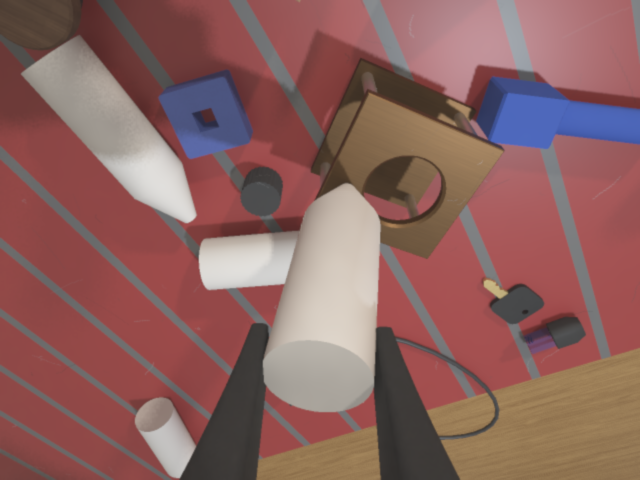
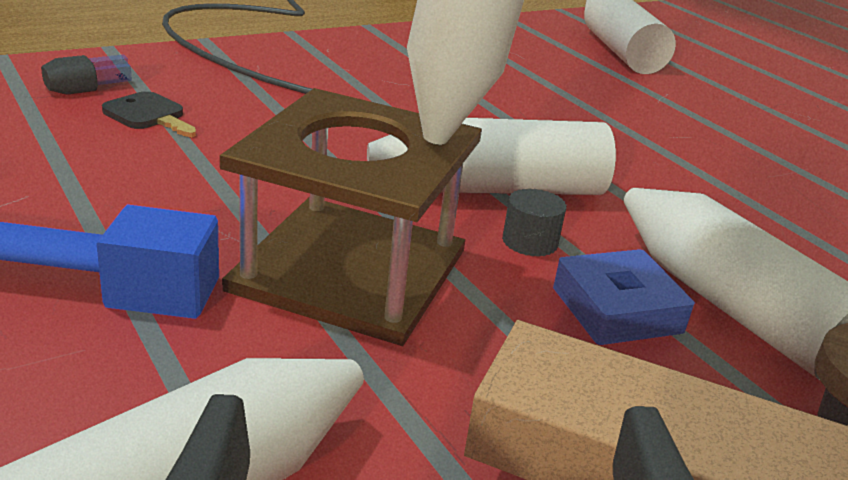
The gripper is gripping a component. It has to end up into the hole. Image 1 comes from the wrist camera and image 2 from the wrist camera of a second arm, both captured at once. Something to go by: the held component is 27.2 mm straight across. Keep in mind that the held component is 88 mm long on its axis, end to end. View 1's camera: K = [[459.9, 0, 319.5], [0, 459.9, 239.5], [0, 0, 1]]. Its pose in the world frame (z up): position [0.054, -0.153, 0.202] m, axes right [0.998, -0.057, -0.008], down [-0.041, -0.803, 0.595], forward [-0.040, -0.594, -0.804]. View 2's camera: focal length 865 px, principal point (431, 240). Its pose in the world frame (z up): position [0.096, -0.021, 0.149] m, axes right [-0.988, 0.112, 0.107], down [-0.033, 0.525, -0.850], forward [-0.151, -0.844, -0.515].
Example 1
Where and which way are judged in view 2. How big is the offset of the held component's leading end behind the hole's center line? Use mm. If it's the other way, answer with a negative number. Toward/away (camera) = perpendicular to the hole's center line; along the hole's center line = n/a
-0.6
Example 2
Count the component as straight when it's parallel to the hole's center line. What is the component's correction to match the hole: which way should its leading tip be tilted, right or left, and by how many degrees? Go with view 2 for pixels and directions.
Right, 7 degrees
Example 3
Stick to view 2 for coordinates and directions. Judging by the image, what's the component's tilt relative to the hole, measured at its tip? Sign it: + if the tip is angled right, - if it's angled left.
-7°
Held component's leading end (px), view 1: (347, 191)
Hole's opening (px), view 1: (403, 193)
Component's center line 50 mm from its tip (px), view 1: (333, 274)
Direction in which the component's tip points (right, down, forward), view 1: [0.13, -0.59, 0.80]
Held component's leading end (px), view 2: (435, 138)
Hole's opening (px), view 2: (356, 134)
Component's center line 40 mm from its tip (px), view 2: (469, 2)
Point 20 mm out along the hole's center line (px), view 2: (360, 68)
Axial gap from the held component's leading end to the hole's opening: 1.4 mm
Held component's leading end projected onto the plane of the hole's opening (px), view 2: (434, 143)
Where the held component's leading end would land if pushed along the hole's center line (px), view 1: (346, 189)
